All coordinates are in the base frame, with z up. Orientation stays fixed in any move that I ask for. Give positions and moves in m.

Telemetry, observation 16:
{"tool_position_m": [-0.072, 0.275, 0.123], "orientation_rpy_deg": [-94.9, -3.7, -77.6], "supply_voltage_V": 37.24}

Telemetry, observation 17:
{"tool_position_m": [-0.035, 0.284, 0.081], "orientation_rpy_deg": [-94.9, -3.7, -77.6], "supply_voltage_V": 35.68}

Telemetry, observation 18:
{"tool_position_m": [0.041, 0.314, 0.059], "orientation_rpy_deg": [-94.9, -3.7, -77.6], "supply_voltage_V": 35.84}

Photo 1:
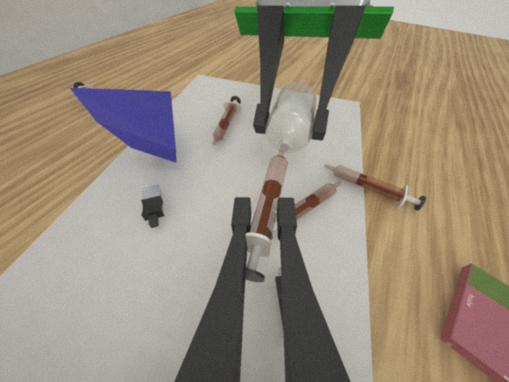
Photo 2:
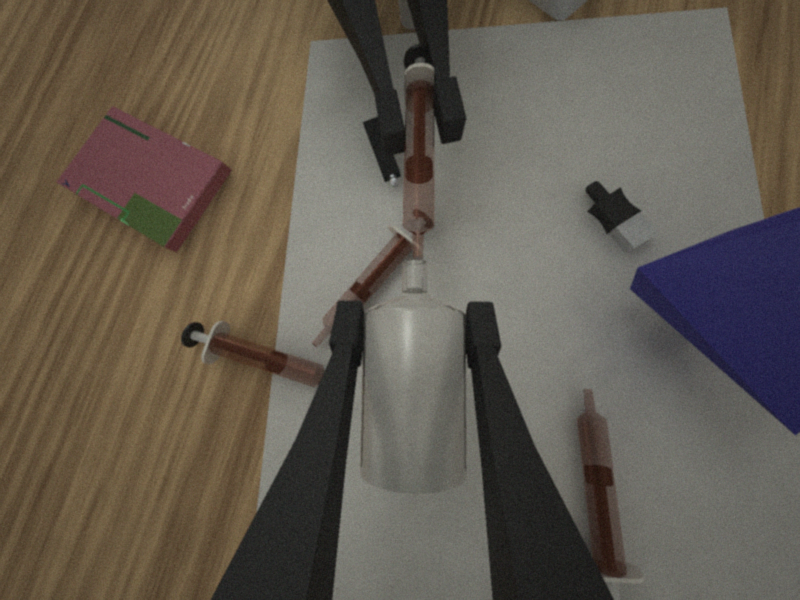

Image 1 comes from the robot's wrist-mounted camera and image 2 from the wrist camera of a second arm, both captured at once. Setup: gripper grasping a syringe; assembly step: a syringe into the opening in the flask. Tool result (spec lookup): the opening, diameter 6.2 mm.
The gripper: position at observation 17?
[-0.035, 0.284, 0.081]
